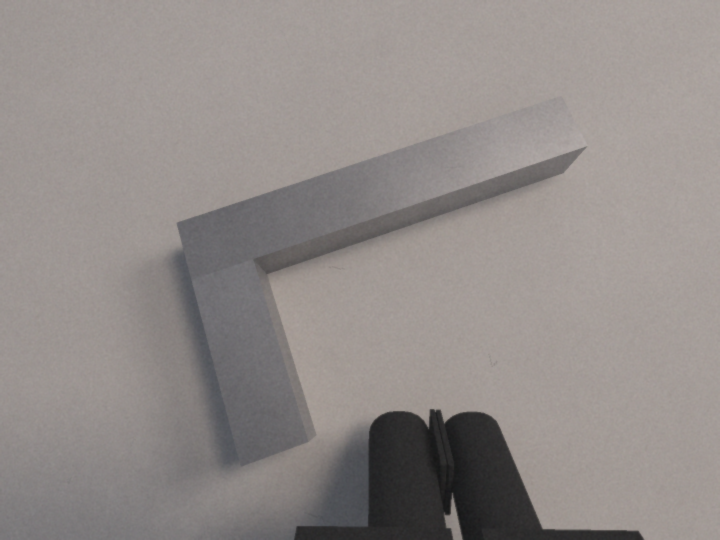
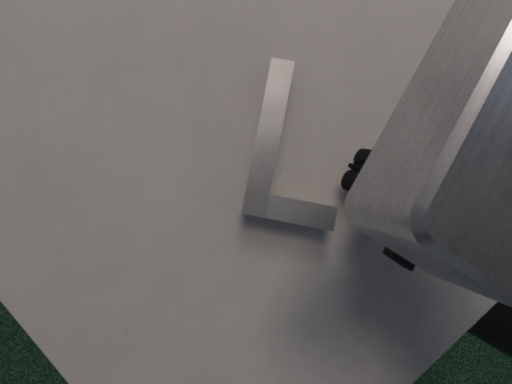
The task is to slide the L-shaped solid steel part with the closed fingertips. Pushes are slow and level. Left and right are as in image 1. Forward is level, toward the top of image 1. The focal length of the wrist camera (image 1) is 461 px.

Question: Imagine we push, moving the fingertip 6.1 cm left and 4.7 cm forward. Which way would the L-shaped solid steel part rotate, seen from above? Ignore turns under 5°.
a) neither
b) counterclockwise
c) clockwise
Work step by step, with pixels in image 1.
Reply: The push goes from (433, 431) to (190, 240).
In image 1, it goes mostly left.
The center of mass is at (347, 241).
The push's line passes below the center of mass.
Pushing left, below the center of mass, turns it clockwise.
Answer: c

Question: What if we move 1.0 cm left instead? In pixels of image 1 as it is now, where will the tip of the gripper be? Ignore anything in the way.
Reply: (389, 431)

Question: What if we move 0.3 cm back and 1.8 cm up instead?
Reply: (446, 459)

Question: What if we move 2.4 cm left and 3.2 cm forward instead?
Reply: (331, 297)

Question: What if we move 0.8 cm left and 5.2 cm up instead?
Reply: (425, 471)
